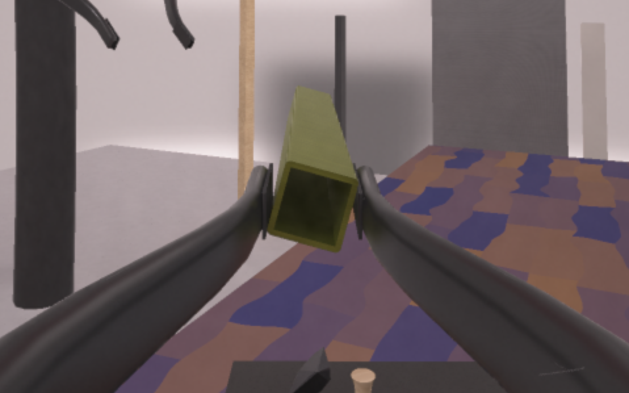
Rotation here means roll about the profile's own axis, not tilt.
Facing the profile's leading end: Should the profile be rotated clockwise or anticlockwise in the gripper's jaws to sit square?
Clockwise

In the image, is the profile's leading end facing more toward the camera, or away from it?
Away
